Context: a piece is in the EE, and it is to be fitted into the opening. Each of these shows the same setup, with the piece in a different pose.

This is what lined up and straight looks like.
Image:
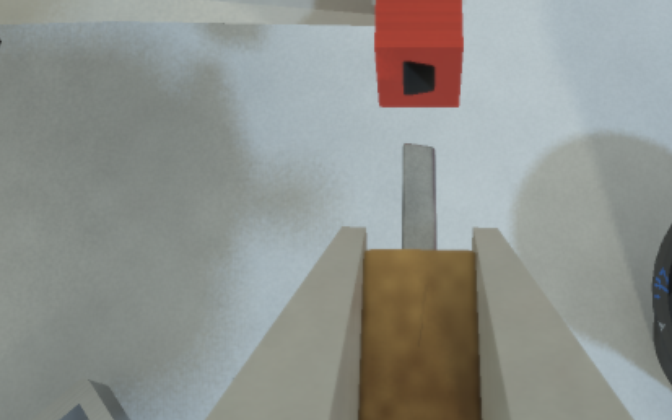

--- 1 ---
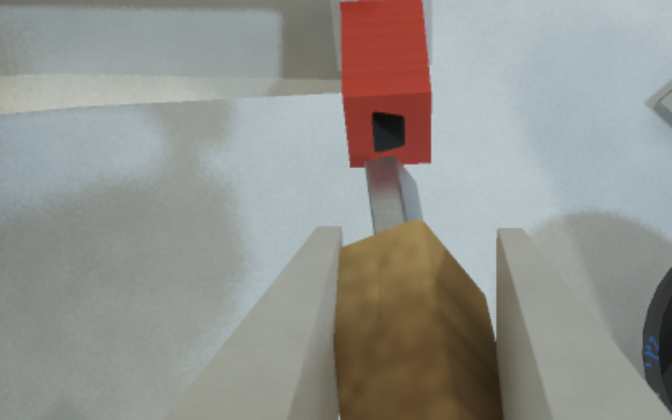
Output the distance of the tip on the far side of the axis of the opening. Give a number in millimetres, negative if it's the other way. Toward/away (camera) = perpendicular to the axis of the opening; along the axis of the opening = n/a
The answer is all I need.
2.0
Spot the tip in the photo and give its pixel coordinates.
(392, 174)
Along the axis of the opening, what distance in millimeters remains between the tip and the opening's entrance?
4.9 mm
